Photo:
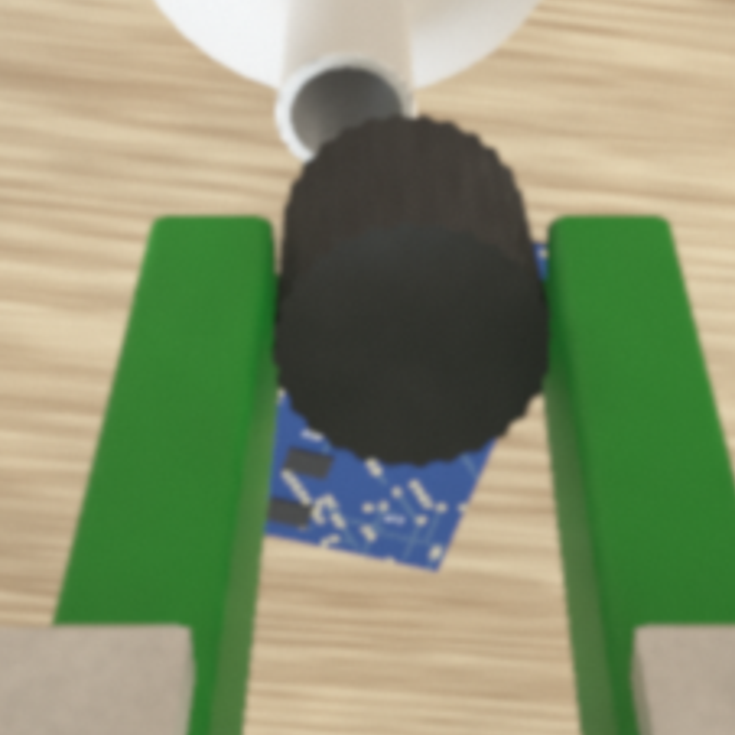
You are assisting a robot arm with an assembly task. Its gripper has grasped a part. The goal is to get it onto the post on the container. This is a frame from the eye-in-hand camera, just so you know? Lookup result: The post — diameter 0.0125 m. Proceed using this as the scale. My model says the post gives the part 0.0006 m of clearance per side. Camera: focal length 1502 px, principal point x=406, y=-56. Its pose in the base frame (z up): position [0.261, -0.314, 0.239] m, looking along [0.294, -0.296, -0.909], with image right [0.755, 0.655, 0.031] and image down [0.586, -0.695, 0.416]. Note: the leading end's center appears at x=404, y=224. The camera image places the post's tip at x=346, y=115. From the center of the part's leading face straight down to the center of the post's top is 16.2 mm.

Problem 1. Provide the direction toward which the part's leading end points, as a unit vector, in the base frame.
[0.07, -0.09, -0.99]

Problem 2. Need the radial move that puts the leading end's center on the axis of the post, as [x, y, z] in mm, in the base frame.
[-3.8, -2.7, 0.0]

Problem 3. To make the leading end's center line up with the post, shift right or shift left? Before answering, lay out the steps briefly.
Leading end at x=404, y=224, post at x=346, y=115
Gap along the axis ≈ 16.2 mm
Pushed straight on, it lands at x=399, y=119
Its miss has a component of 52.5 px right
Scale that way ≈ 11.19 px/mm
Offset = 52.5 / 11.19 = 4.7 mm
=> left

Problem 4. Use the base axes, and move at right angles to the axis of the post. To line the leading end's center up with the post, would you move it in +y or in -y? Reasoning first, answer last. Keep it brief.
Move right ≈ -4.7 mm, along [0.75, 0.66, 0.00]
Move away from the camera ≈ -0.5 mm, along [0.66, -0.75, 0.00]
y: -4.7 × 0.66 + -0.5 × -0.75 = -2.7 mm
=> -y

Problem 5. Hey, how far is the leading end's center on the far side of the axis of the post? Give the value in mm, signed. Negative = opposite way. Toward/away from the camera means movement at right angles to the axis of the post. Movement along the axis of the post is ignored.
0.5

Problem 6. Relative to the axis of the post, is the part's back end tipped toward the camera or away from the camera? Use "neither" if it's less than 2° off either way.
toward

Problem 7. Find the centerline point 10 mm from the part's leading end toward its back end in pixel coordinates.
x=409, y=291

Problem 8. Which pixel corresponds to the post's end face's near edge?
x=344, y=54

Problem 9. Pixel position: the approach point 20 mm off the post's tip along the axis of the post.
x=345, y=250

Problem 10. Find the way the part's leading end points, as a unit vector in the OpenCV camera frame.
[-0.04, -0.31, 0.95]
